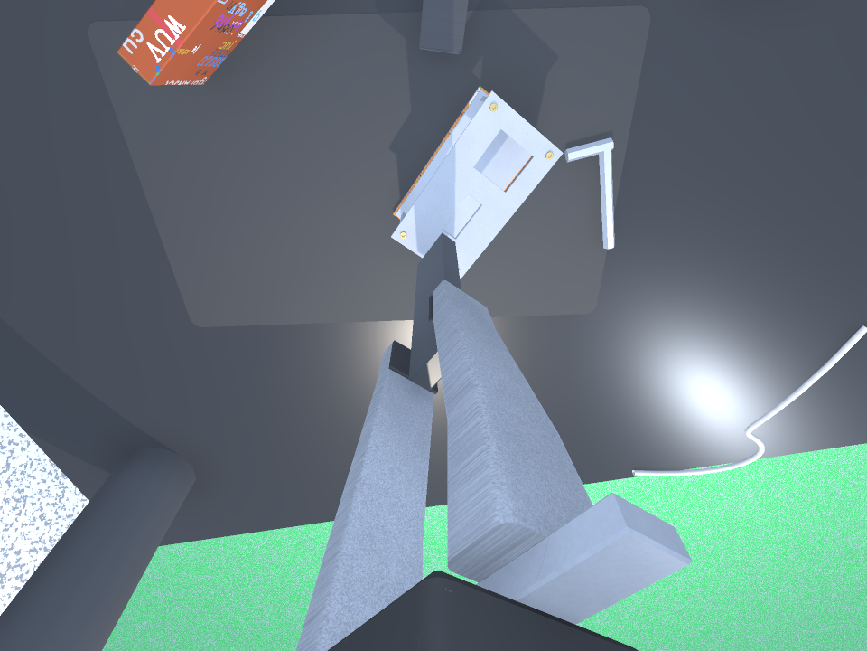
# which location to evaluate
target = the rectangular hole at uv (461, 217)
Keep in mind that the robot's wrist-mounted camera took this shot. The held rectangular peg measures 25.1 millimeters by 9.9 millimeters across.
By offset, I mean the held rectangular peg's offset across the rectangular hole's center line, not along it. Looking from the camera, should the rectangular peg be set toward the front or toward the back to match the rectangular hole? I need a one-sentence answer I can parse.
It should be set toward the front.
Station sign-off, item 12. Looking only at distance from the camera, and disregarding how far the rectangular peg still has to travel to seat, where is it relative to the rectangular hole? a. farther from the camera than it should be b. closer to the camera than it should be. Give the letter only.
a
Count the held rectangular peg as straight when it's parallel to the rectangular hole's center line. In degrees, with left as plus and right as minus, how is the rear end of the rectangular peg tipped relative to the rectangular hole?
+2°
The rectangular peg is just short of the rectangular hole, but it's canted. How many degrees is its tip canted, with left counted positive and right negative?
-2°
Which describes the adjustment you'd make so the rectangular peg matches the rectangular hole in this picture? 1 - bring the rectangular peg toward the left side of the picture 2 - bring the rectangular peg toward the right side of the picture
2
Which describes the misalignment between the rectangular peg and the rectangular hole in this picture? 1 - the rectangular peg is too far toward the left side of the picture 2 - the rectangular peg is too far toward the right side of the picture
1
